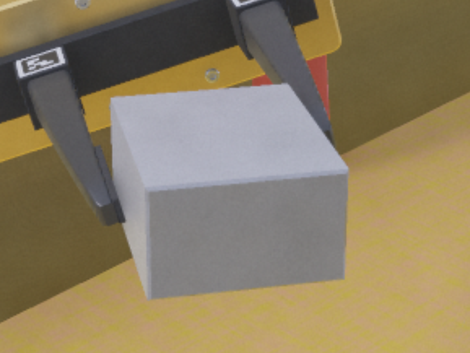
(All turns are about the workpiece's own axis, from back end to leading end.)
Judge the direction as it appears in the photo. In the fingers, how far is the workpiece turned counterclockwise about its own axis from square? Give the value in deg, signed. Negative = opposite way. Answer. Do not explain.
-15
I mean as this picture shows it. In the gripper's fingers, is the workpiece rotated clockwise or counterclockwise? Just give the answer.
Clockwise
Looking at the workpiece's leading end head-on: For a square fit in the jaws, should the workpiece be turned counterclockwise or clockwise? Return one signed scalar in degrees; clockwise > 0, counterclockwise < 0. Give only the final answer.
-15
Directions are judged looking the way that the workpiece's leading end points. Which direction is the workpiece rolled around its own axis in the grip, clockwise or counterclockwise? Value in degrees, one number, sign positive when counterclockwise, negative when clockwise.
+15
